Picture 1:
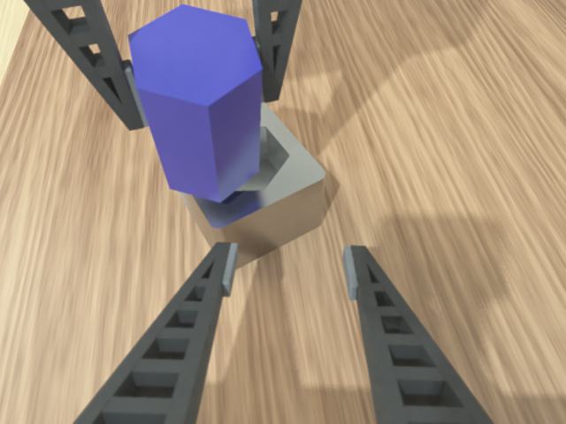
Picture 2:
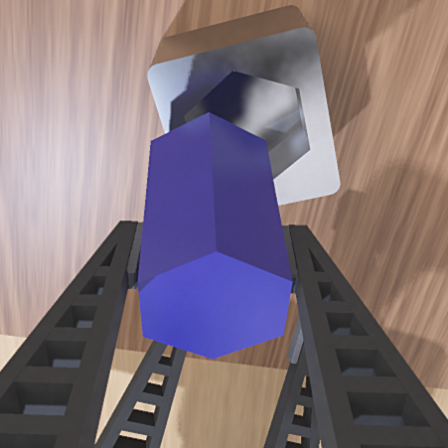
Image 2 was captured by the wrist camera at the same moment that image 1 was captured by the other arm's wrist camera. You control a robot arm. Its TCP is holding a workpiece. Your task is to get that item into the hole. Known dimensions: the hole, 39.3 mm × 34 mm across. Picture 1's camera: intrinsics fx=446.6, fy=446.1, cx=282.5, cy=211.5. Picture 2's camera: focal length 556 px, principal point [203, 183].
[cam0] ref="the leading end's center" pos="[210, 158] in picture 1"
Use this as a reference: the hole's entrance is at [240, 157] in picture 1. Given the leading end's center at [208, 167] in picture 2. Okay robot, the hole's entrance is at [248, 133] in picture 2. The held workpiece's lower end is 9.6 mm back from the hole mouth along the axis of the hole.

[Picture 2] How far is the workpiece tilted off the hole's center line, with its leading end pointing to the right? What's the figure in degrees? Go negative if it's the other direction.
-2
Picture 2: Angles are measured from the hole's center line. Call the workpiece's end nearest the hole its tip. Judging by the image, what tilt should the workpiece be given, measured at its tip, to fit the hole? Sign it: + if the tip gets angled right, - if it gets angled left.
2°
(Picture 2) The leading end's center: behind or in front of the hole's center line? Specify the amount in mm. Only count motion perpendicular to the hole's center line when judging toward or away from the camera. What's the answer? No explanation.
behind, 6 mm
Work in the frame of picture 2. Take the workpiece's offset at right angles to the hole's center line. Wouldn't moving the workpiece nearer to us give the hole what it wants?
Yes
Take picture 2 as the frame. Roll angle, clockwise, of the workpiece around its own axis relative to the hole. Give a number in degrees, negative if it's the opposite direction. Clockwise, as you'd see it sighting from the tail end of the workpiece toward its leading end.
15
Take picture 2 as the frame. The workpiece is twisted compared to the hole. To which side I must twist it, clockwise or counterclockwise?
Counterclockwise
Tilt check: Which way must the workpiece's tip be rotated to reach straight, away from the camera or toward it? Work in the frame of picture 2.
The tip must be rotated 11° away from the camera.
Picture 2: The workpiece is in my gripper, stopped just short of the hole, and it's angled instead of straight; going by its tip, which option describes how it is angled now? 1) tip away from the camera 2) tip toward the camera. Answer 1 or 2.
2
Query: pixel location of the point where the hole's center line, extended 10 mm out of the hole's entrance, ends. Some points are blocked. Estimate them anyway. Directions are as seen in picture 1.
[237, 138]
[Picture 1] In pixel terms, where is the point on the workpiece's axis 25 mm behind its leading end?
[203, 114]
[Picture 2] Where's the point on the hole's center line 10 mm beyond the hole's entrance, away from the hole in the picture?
[249, 147]
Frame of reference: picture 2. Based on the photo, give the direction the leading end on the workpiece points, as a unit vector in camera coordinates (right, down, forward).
[-0.02, -0.64, 0.77]
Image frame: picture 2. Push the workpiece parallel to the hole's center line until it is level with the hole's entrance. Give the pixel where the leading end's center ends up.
[208, 152]
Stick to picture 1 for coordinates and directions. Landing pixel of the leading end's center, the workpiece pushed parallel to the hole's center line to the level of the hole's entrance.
[214, 176]
